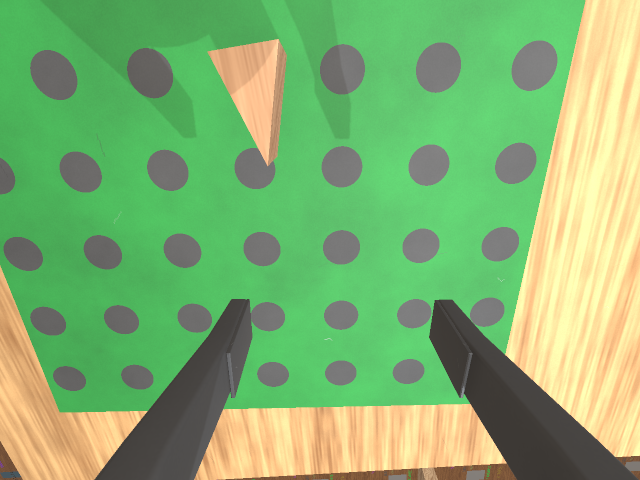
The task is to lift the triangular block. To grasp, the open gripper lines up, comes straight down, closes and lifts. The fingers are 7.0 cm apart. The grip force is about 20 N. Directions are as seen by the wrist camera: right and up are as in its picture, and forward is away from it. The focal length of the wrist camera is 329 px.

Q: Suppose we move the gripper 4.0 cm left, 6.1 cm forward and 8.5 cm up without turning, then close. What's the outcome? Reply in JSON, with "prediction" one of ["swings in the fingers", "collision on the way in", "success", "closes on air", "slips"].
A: {"prediction": "success"}

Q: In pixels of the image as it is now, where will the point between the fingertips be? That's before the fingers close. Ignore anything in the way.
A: [264, 145]

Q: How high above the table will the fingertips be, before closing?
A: 1.4 cm

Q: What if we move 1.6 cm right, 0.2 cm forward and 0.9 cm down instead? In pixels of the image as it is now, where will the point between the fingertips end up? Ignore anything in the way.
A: [382, 339]

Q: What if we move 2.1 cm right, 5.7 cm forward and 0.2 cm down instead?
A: [371, 297]

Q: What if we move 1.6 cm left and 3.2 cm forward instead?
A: [304, 302]

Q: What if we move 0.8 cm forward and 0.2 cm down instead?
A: [341, 319]

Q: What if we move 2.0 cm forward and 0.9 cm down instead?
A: [338, 327]

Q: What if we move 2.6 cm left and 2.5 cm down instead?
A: [273, 382]

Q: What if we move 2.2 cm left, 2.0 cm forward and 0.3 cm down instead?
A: [290, 313]

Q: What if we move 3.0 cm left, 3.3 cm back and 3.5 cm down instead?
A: [245, 467]
